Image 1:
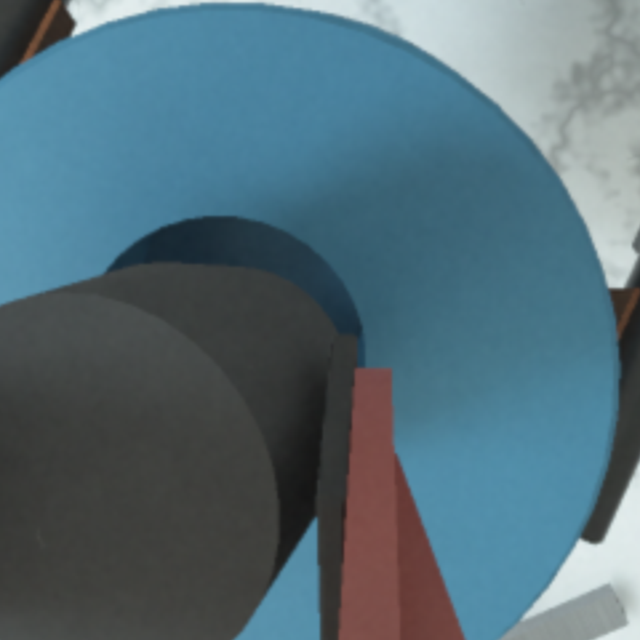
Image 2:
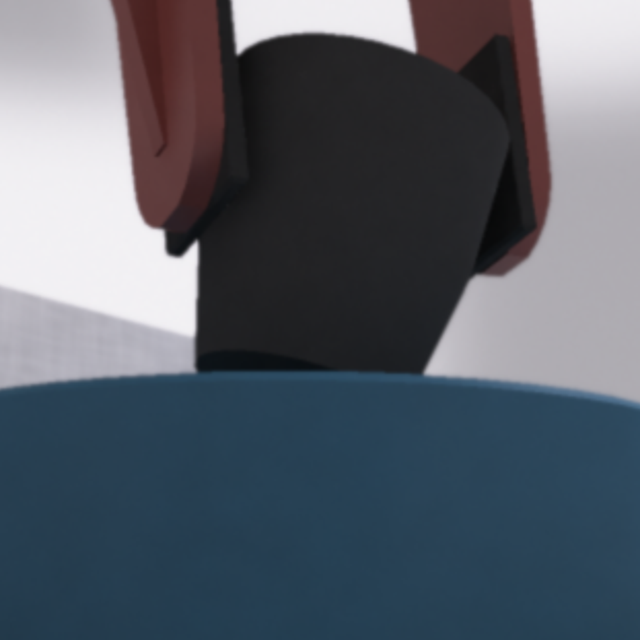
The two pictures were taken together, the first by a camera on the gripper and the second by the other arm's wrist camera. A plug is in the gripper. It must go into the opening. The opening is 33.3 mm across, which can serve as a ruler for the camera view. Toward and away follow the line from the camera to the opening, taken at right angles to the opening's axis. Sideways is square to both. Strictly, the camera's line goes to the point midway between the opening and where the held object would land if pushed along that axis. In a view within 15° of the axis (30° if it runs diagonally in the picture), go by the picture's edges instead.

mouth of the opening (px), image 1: (222, 357)
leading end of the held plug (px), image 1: (244, 375)
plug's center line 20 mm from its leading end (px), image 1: (164, 434)
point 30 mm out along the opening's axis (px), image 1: (175, 451)
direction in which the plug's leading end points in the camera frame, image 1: [0.26, -0.16, 0.95]
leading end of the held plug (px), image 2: (298, 391)
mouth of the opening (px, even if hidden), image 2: (325, 434)
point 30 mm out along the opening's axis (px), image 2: (325, 178)
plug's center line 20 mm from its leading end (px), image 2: (338, 231)
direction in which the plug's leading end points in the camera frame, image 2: [-0.23, 0.96, -0.17]
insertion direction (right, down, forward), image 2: [0.00, 1.00, -0.05]
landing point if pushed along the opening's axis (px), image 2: (298, 433)
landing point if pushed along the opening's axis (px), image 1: (249, 362)
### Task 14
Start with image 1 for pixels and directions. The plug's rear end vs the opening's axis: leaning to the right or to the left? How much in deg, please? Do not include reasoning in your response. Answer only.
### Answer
14 degrees left
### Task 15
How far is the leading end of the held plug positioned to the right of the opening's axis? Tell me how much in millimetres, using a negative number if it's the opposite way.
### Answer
3
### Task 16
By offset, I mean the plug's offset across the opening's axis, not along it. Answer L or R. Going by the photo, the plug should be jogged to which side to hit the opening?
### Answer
L
